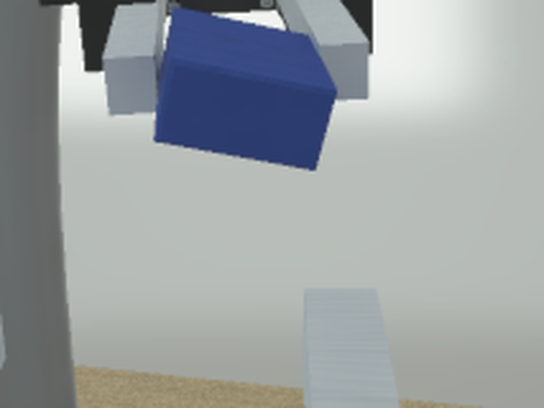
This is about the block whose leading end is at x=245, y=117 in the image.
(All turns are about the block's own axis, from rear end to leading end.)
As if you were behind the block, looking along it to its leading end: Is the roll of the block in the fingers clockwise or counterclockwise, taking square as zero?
counterclockwise
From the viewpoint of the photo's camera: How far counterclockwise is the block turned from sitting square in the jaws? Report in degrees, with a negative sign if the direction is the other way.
-15
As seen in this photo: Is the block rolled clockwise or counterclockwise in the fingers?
clockwise
